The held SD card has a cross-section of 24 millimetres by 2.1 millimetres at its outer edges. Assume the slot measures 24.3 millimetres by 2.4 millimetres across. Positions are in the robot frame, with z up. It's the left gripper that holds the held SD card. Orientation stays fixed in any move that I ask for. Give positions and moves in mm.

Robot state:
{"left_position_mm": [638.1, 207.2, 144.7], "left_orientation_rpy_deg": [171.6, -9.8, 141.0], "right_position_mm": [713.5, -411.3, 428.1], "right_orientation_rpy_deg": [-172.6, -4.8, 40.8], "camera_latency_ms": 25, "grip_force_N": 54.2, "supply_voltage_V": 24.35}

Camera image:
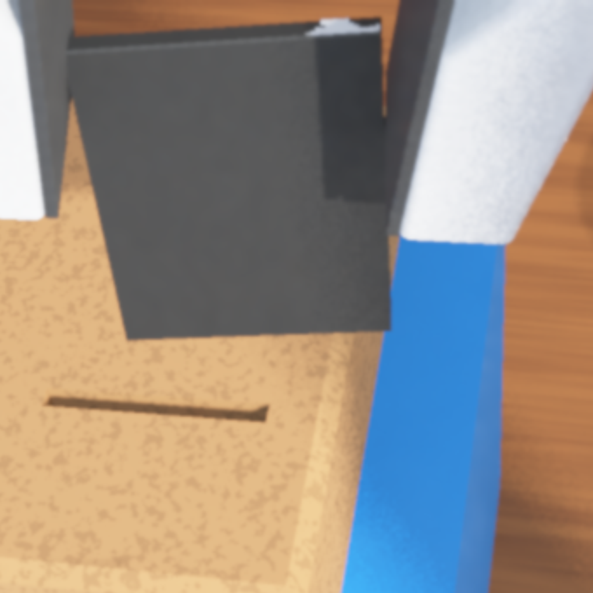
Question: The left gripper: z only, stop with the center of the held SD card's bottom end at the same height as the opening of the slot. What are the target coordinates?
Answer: [638.1, 207.2, 124.2]
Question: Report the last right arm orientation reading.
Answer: [-172.6, -4.8, 40.8]
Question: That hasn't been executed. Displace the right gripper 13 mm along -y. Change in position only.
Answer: [0.0, -13.0, 0.0]
